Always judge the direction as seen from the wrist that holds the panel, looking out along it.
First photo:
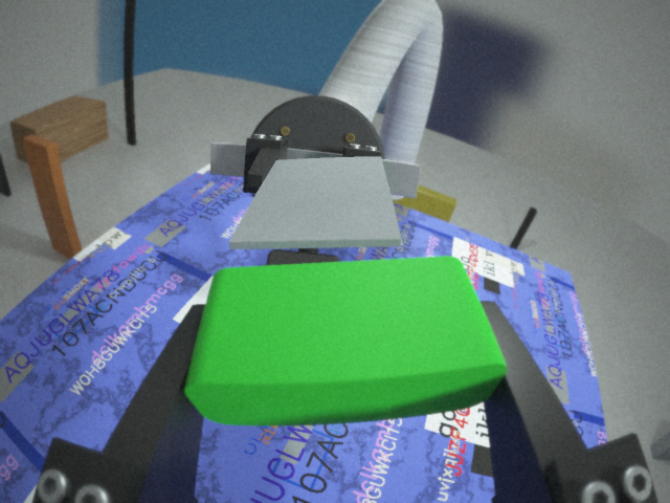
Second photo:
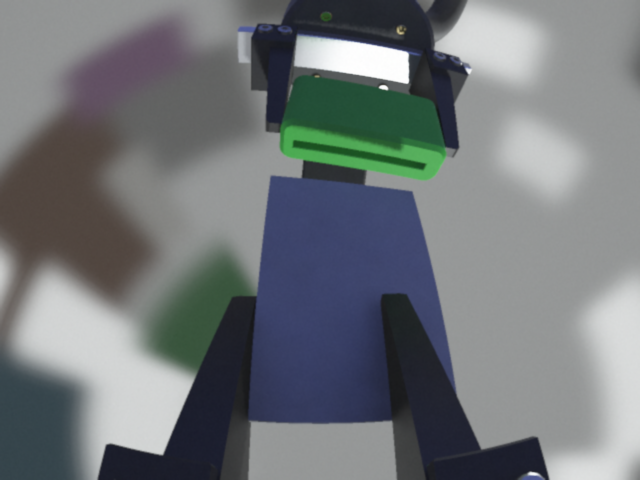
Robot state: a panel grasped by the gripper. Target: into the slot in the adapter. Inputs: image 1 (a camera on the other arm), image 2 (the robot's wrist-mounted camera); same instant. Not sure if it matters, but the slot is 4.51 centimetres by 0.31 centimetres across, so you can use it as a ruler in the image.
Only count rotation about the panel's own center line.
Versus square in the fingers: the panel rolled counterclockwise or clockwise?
Clockwise
